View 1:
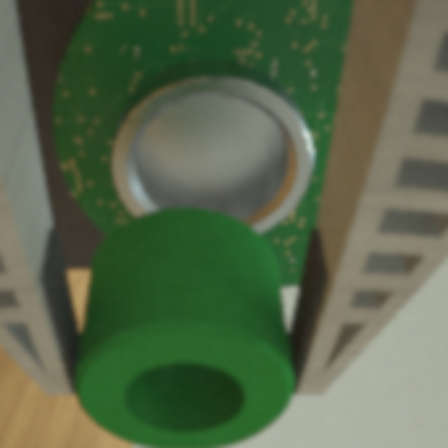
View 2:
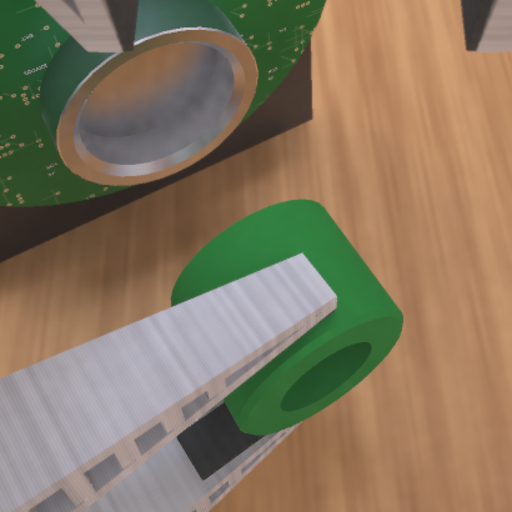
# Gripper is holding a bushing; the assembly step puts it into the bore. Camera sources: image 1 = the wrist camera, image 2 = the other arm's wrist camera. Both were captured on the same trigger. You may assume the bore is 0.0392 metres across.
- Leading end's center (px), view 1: x=184, y=281
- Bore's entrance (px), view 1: x=213, y=168
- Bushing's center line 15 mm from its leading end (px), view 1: x=184, y=337
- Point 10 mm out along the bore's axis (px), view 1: x=215, y=189
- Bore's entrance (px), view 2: x=163, y=112
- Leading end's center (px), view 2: x=252, y=261
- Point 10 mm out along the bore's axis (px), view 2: x=180, y=142
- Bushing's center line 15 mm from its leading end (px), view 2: x=288, y=317
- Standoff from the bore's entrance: 41 mm
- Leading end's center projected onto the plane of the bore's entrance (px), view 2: x=175, y=129
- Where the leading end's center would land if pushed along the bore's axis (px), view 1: x=180, y=175

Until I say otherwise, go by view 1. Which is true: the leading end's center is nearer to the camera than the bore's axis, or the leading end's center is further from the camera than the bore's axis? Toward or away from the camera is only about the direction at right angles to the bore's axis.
Further

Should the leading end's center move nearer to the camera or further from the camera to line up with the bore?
Nearer

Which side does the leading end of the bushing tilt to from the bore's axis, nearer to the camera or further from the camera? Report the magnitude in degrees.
2.6° nearer

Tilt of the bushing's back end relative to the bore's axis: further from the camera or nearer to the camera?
Further

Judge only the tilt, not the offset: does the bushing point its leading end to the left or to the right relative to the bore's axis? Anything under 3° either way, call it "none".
none

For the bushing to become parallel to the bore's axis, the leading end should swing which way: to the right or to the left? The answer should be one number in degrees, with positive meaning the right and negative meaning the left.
-1.5
